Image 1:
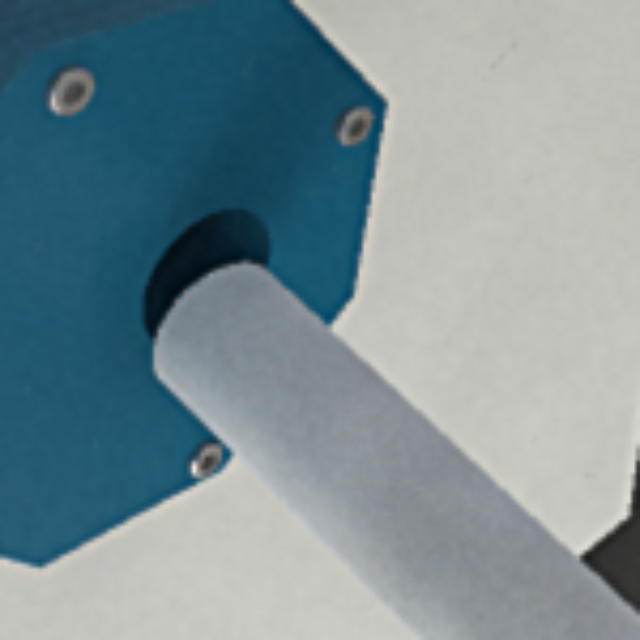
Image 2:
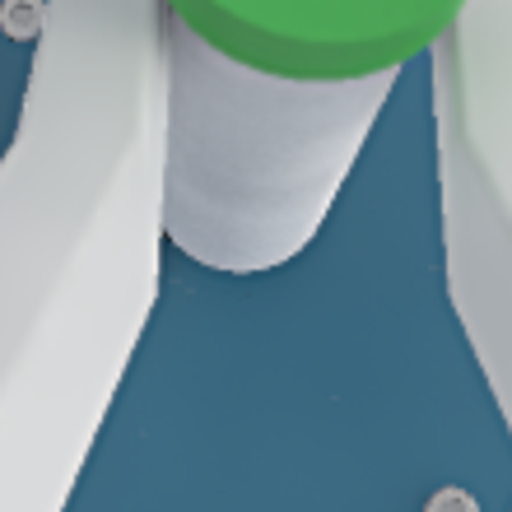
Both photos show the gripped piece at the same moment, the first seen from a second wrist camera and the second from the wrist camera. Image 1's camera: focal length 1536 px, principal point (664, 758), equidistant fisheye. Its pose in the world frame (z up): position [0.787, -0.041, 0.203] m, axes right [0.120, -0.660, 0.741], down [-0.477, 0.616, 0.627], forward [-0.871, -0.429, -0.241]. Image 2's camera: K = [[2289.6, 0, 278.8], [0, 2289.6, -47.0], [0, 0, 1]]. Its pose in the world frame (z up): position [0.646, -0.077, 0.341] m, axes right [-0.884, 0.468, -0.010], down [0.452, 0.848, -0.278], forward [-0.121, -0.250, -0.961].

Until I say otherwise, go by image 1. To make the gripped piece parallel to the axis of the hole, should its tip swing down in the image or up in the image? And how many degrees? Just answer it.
4 degrees down
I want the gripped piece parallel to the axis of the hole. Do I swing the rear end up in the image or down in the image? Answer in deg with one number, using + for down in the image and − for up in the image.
-4
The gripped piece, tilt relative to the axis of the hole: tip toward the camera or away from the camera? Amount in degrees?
2 degrees toward
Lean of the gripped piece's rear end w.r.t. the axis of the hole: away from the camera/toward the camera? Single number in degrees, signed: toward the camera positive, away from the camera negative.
-2
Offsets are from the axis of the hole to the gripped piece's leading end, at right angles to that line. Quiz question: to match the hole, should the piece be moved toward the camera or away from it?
Away from it
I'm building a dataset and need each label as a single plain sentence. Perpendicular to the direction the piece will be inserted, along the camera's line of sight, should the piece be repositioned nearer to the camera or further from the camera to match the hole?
It should be repositioned further from the camera.
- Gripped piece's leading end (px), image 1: (210, 321)
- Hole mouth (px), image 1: (207, 279)
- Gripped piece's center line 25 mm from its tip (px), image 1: (318, 425)
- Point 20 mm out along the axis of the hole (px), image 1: (293, 348)
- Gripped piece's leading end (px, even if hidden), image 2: (240, 184)
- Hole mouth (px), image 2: (222, 160)
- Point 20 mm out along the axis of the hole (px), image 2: (216, 127)
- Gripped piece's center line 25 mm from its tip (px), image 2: (251, 144)
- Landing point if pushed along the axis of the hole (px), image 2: (241, 194)
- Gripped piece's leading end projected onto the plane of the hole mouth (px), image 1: (180, 297)
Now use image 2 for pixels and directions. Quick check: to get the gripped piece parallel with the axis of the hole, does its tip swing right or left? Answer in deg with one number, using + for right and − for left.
4
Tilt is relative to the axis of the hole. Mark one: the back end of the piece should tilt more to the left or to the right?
left
